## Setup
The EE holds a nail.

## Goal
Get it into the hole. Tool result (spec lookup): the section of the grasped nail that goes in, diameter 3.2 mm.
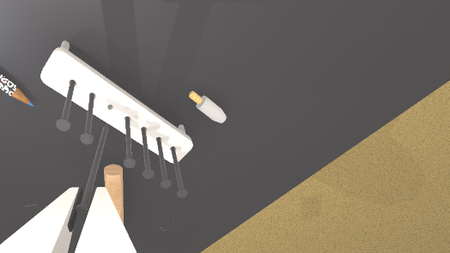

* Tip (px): x=106, y=124
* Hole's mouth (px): x=110, y=107
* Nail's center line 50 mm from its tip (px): x=93, y=172
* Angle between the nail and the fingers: 0°
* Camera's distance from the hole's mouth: 24.4 cm
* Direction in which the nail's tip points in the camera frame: [-0.02, -0.69, 0.72]
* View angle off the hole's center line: 27°
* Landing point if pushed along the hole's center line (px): x=107, y=111
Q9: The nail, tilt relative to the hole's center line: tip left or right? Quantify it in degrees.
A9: Right, 7°
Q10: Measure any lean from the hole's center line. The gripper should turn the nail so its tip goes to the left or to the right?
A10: So the tip goes to the left.
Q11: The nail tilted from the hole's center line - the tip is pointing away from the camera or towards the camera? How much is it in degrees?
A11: Towards, 1°
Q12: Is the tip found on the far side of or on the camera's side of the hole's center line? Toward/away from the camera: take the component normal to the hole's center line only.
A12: Far side
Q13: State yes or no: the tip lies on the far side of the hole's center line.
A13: Yes
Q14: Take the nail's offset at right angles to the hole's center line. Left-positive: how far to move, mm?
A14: -2 mm
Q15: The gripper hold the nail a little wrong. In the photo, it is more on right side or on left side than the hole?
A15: Left side
